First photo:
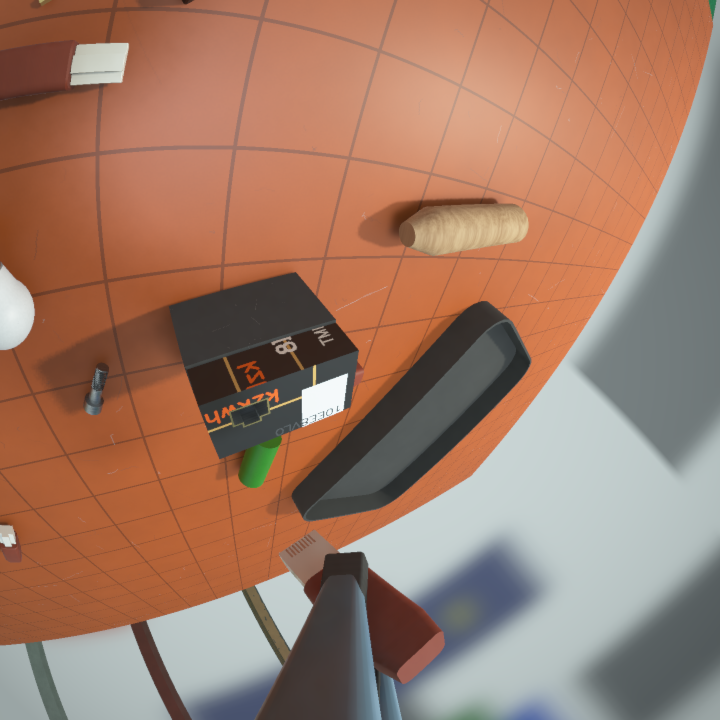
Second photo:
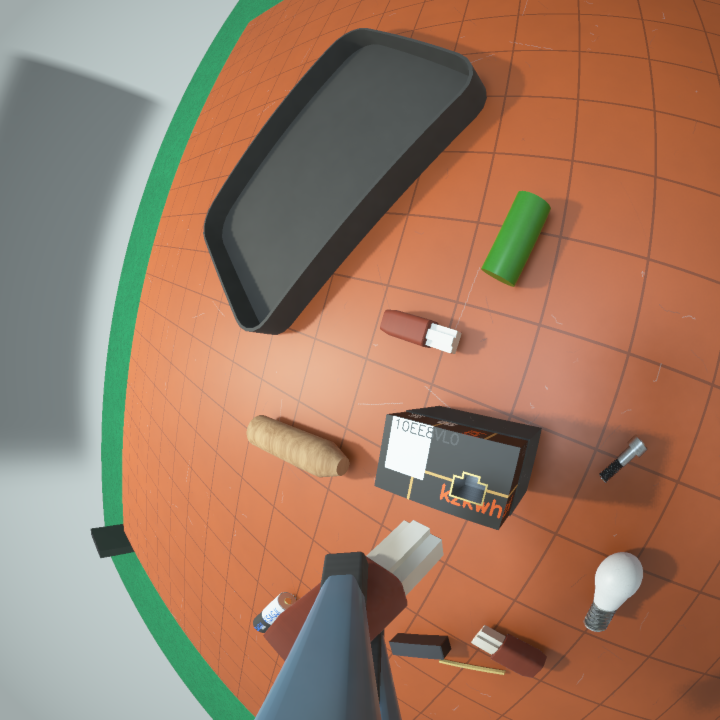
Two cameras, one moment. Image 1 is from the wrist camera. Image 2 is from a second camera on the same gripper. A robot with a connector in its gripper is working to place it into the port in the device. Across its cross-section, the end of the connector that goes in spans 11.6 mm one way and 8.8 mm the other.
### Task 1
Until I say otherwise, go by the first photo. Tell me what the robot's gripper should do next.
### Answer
Tilt the connector's back end 12° left and 29° farther from the camera, pivoting on its tip. Turn it 2° clockwise, as seen from its back end. Move the connector 5.0 mm right and 1.3 mm closer to the camera. Then slide it straight in.
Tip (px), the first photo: (300, 548)
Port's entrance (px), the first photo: (250, 412)
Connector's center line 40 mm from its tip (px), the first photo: (409, 648)
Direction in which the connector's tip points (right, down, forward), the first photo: [-0.63, -0.16, 0.76]
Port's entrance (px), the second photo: (467, 490)
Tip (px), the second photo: (424, 537)
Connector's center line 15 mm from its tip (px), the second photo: (382, 578)
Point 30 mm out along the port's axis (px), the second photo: (432, 517)
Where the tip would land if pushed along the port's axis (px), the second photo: (481, 489)
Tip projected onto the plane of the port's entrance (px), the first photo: (237, 421)

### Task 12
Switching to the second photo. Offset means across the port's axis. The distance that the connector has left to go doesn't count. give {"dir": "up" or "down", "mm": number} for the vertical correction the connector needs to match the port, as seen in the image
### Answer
{"dir": "down", "mm": 1.0}

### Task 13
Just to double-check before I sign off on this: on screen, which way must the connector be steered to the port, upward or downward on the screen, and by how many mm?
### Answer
Downward, 1.0 mm
